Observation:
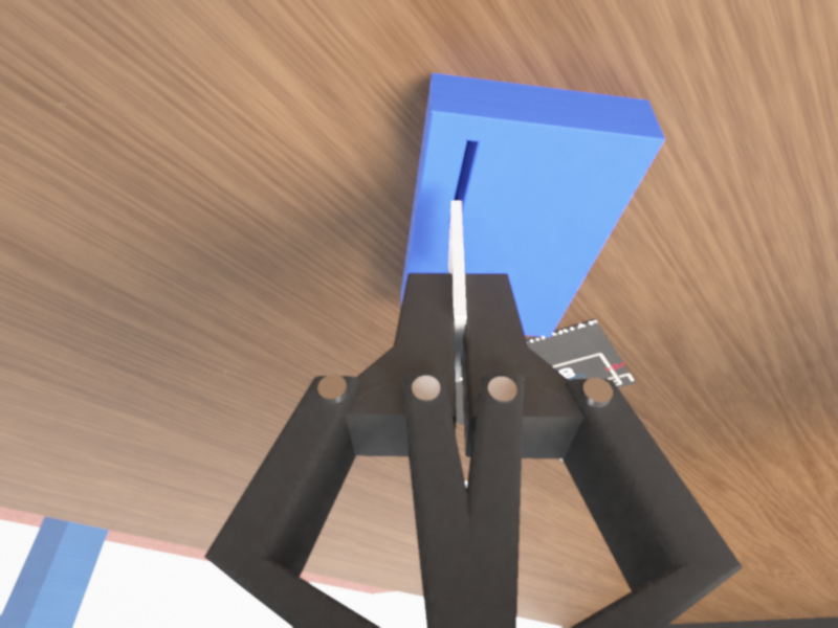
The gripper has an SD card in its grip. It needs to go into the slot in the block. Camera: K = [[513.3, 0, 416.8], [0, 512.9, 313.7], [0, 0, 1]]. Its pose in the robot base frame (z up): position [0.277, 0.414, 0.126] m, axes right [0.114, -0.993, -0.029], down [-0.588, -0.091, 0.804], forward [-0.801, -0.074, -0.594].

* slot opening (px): (462, 186)
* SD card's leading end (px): (454, 239)
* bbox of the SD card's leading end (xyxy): [447, 200, 461, 272]
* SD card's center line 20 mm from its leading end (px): (455, 305)
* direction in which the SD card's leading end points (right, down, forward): [0.02, -0.80, 0.60]
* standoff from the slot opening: 8.1 mm
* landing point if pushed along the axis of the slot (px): (453, 215)
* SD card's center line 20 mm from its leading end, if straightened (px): (455, 306)
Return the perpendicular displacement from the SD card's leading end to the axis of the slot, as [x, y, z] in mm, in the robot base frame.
[9.3, -0.4, 0.0]
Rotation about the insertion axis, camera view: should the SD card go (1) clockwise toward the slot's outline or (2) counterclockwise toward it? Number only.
1
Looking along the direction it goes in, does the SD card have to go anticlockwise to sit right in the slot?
No
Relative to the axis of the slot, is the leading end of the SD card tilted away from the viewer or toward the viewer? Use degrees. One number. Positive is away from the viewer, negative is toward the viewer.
0
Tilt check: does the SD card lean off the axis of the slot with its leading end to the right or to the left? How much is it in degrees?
0 degrees
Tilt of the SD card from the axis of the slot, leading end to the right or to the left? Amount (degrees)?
0 degrees
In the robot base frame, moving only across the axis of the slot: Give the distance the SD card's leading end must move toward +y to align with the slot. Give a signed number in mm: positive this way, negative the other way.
-0.4
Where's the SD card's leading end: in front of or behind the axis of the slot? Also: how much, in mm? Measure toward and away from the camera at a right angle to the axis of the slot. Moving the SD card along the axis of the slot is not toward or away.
9.1 mm behind
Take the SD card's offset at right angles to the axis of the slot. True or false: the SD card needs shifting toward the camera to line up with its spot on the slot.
True
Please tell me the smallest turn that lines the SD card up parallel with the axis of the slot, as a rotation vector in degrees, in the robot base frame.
[0, 0, 0]
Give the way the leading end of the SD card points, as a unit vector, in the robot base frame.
[-0.01, 0.01, -1.00]
